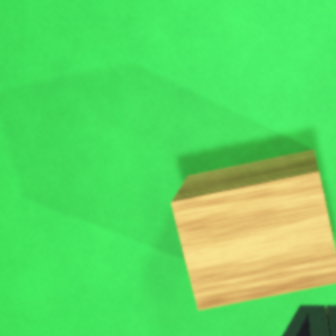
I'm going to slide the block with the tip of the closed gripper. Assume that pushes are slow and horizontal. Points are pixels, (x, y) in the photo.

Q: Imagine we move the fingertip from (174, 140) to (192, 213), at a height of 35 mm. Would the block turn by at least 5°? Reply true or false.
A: true
